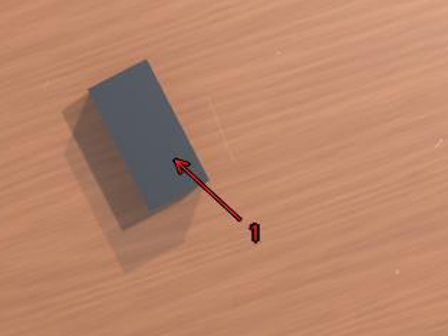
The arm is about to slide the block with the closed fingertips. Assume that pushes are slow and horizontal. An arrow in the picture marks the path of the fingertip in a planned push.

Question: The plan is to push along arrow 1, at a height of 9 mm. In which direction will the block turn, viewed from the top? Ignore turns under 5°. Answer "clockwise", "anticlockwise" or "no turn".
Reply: no turn
